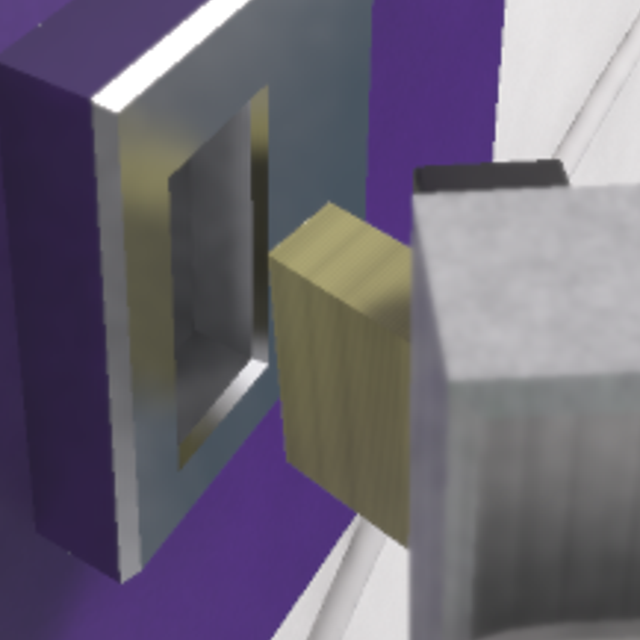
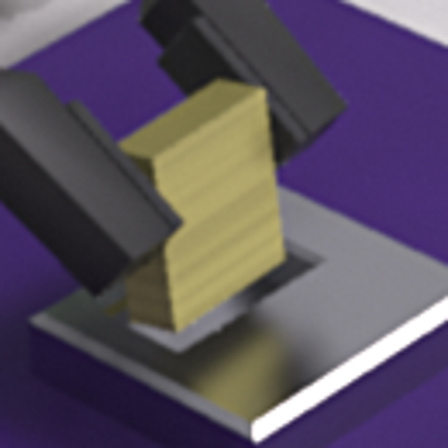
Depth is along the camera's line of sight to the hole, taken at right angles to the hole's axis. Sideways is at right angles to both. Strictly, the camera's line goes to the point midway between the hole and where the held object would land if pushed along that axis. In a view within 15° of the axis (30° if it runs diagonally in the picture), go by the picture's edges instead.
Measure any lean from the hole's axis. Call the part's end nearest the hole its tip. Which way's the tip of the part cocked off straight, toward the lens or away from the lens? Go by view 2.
Toward
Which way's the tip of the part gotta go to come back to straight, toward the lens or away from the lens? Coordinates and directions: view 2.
Away
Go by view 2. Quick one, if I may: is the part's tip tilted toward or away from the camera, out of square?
Toward
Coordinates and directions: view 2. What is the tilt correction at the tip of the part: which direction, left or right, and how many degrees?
Left, 7°
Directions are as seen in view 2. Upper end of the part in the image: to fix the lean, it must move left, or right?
right
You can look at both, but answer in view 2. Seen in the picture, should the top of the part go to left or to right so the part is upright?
right
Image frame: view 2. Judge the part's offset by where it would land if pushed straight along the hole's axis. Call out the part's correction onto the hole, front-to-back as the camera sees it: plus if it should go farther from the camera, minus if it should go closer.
+7.7 mm
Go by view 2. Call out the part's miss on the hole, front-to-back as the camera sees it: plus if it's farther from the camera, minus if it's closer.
-7.7 mm
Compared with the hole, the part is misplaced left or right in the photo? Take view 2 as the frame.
Left
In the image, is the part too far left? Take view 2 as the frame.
Yes
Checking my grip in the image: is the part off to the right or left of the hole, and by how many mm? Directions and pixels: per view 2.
Left, 0.8 mm
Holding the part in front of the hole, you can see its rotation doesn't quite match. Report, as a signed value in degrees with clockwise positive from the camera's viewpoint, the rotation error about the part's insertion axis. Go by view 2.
-4 degrees
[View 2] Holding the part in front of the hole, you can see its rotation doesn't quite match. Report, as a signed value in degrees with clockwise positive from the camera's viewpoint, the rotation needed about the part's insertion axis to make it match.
+4 degrees
